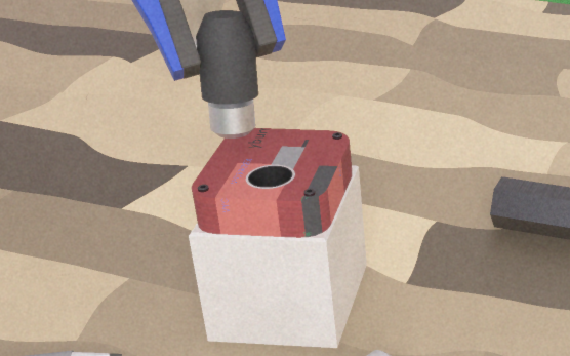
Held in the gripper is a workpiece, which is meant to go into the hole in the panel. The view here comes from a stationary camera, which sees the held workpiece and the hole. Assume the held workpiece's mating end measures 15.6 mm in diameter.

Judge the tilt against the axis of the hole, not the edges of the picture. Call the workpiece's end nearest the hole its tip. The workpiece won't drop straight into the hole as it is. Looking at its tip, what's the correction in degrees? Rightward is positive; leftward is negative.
+3°

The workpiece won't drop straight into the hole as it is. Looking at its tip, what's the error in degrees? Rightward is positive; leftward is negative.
-3°

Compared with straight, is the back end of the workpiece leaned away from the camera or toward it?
Away from the camera

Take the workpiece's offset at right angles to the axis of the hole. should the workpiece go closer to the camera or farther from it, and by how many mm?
farther from the camera, 1.9 mm

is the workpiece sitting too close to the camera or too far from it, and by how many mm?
too close to the camera, 1.9 mm

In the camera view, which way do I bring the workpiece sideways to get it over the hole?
To the right

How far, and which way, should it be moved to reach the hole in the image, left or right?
10.7 mm right

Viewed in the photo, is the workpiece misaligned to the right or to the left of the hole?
Left
